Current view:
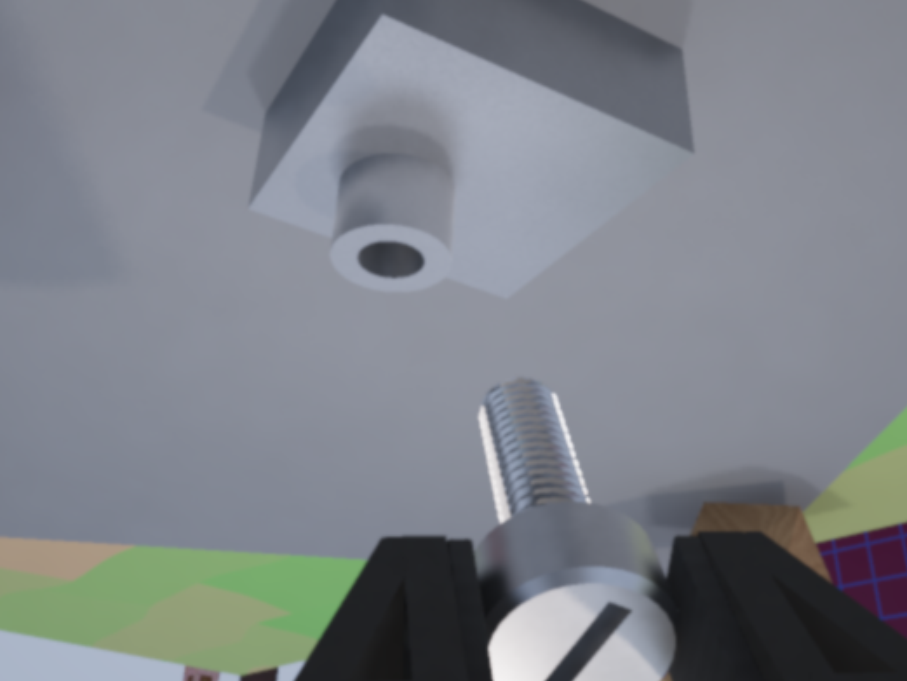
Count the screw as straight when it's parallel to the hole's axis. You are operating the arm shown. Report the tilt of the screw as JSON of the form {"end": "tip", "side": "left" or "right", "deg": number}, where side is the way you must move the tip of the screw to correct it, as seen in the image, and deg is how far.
{"end": "tip", "side": "right", "deg": 6}
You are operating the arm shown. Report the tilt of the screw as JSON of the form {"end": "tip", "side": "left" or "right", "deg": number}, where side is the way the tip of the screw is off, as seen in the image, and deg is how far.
{"end": "tip", "side": "left", "deg": 6}
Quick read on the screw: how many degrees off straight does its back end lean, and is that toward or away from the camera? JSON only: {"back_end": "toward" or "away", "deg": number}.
{"back_end": "toward", "deg": 31}
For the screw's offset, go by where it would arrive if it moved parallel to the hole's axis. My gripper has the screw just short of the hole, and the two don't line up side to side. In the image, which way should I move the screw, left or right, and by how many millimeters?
Left, 15 mm
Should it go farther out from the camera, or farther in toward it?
Farther out from the camera, 19 mm.
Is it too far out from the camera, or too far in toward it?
Too far in toward the camera, 19 mm.
